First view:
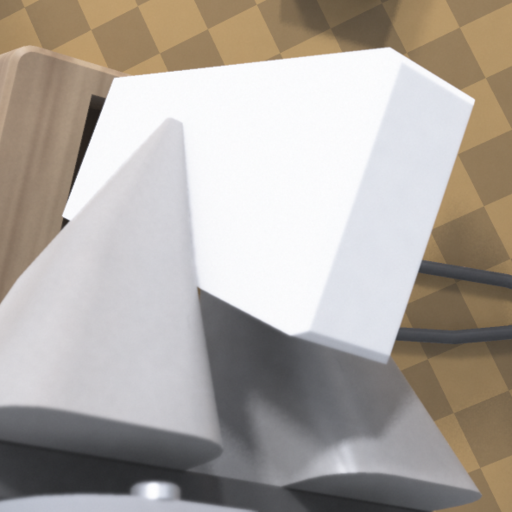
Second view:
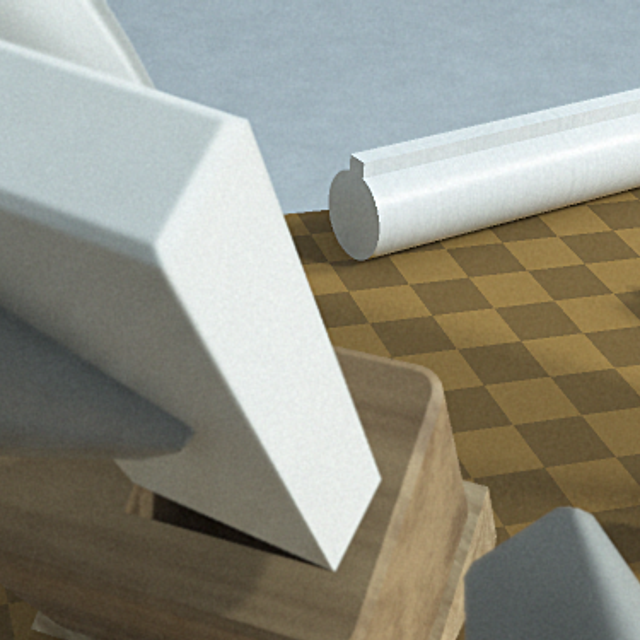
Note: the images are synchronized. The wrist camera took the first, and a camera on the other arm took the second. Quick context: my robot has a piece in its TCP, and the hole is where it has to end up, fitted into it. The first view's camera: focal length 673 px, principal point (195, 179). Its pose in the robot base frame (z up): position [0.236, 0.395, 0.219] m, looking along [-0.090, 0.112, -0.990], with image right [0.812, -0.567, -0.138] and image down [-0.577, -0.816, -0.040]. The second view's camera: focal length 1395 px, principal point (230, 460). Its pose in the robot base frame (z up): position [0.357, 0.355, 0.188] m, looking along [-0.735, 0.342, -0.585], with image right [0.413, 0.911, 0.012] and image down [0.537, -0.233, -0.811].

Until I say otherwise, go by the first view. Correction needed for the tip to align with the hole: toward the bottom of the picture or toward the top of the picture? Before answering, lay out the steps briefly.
Tip at (115, 157), hole at (105, 170)
Gap along the axis ≈ 6.1 mm
Pushed straight in, it lands at (106, 156)
Its miss has a component of 14.2 px toward the top of the picture
Scale that way ≈ 4.11 px/mm
Offset = 14.2 / 4.11 = 3.5 mm
Answer: Down
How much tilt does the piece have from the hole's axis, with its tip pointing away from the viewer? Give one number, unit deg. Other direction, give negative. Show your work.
If it were straight, the piece would be seen about 20° from end-on
It's seen about 20° from end-on
Its rear end leans 20 - 20 = 0°
Answer: 0
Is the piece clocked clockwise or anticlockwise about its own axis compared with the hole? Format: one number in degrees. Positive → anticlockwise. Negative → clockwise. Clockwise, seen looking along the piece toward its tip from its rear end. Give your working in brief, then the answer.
Across its tip, its midline runs from (92, 220) to (138, 95)
Matched to the hole, that would run from (100, 222) to (130, 92)
So it's rolled about 8° clockwise
Answer: -8
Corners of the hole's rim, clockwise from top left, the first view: (91, 94), (148, 110), (118, 243), (59, 233)
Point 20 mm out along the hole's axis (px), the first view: (135, 177)
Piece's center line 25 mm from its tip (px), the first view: (158, 166)
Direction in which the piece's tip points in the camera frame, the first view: [-0.45, -0.10, 0.89]
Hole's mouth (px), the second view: (242, 494)
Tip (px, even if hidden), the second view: (256, 483)
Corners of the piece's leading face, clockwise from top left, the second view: (184, 409), (370, 486), (332, 563), (146, 481)
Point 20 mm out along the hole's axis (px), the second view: (211, 447)
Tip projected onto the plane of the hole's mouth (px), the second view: (264, 497)
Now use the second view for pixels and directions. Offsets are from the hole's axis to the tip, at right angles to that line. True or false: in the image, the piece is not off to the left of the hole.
True
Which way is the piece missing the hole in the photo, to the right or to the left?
It's missing it to the right.
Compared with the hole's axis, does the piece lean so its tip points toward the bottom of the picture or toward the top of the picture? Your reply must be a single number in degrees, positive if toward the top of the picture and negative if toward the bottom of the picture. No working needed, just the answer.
0
